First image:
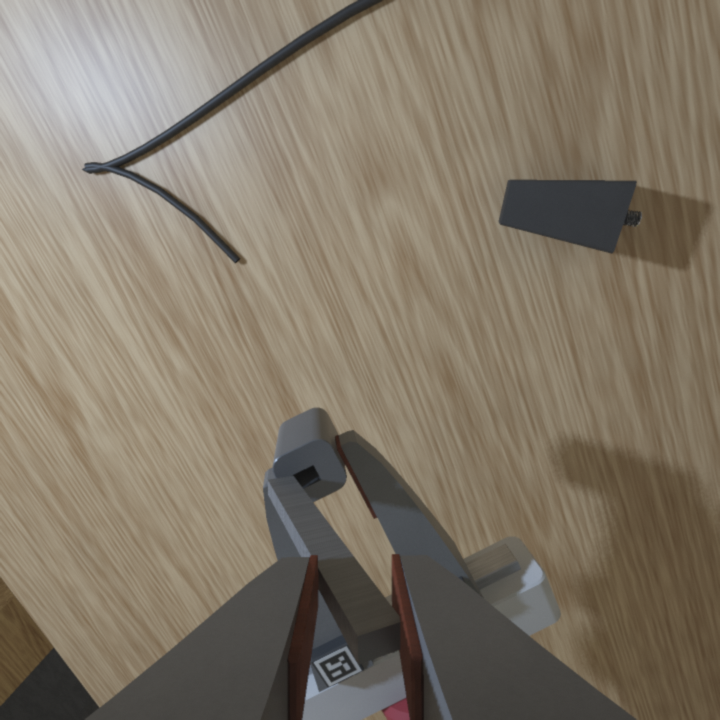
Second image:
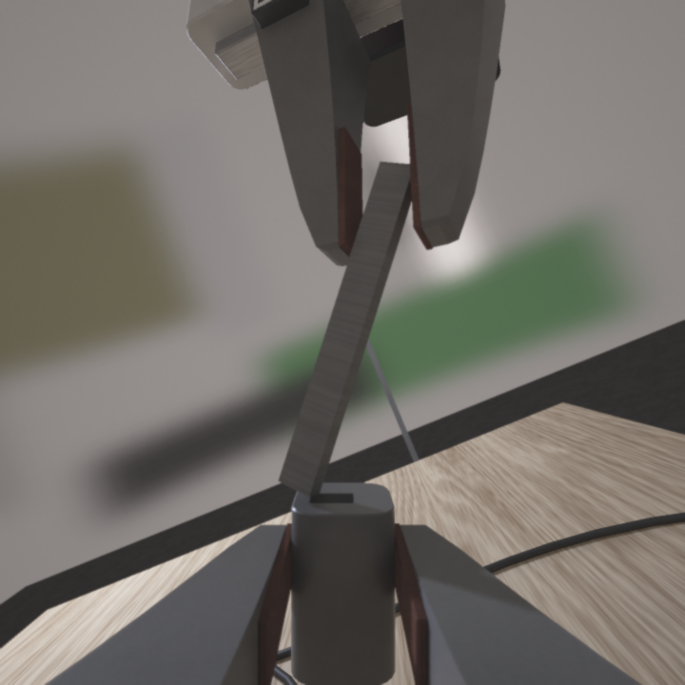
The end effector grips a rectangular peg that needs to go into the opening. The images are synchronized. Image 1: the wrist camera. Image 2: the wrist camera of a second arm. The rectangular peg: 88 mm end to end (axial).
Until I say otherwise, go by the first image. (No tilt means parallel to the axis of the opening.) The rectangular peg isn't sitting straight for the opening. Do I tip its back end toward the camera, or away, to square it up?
Away

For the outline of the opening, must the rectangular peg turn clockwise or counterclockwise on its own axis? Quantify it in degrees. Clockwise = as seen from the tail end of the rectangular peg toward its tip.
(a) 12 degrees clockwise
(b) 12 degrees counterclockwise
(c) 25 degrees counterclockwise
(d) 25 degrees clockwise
c

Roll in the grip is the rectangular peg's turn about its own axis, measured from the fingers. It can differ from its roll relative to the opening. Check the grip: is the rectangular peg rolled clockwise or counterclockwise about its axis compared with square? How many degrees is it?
1 degree counterclockwise

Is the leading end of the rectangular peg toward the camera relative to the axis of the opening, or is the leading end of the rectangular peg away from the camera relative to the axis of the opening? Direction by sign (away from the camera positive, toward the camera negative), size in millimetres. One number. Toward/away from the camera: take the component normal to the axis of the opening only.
1.9

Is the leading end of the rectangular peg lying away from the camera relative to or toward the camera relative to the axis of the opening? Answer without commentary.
away

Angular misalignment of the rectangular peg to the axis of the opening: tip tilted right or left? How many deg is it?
15 degrees left

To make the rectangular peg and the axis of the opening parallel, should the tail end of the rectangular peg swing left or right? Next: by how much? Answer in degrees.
15 degrees left
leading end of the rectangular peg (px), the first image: [280, 485]
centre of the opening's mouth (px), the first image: [304, 478]
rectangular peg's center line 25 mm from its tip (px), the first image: [297, 511]
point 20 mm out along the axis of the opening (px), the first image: [304, 506]
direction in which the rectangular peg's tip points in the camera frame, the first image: [-0.39, -0.07, 0.92]
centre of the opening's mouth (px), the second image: [332, 498]
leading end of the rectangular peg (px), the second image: [299, 487]
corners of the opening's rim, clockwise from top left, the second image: [311, 493], [353, 493], [354, 503], [308, 503]
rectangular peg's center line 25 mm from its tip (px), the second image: [328, 395]
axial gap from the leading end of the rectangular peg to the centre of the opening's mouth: 1.9 mm
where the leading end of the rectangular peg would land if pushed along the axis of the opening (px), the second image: [299, 494]
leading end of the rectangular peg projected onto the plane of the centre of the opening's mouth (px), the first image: [281, 482]

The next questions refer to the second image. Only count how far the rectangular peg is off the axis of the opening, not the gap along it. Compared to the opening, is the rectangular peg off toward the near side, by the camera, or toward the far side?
Toward the far side, 3.4 mm.

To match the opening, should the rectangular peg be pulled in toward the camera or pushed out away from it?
Pulled in
